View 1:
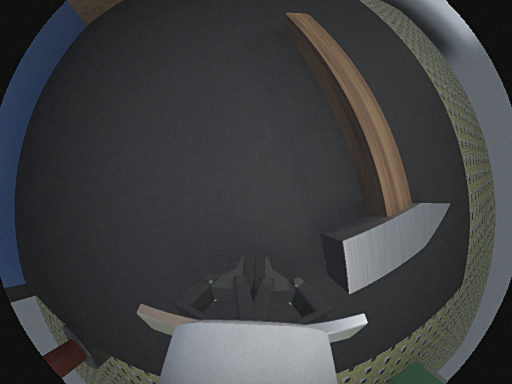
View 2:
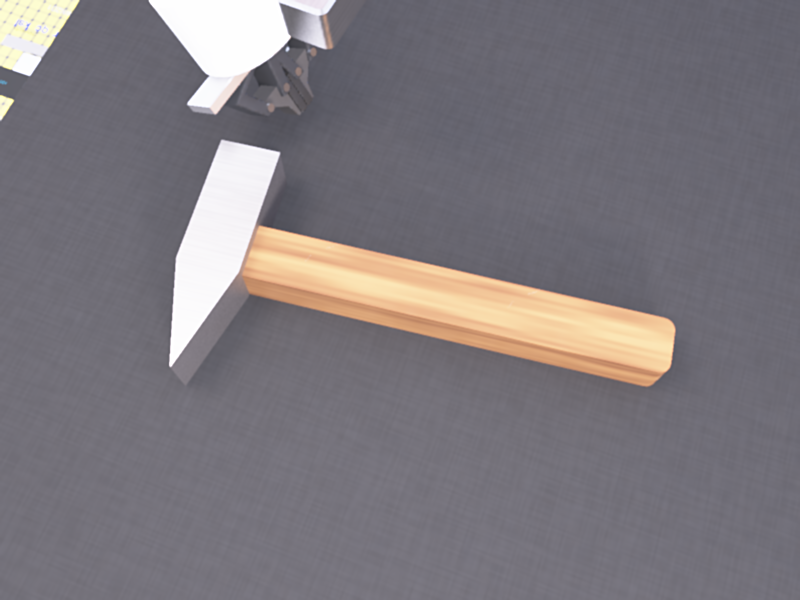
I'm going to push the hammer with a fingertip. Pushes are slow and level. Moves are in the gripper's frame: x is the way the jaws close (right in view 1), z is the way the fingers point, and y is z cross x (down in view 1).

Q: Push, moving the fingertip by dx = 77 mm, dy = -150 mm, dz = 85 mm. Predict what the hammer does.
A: It slides, and turns clockwise by about 30° (seen from above).
